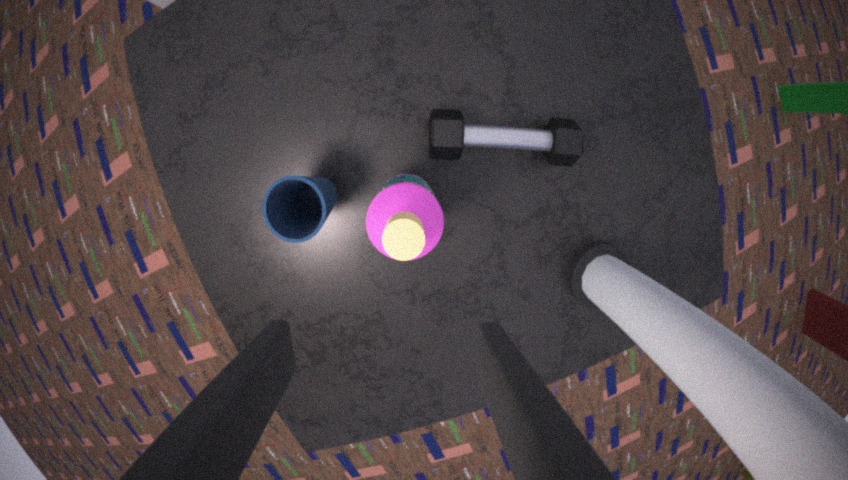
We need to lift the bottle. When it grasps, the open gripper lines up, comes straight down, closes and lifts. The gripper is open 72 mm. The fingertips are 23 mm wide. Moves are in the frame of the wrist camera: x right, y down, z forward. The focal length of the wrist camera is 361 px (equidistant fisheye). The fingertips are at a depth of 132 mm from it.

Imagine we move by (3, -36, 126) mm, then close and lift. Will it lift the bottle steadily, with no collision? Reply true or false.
true

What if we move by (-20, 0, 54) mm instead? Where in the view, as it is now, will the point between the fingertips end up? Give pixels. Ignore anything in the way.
(357, 319)

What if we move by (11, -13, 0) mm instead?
(413, 317)
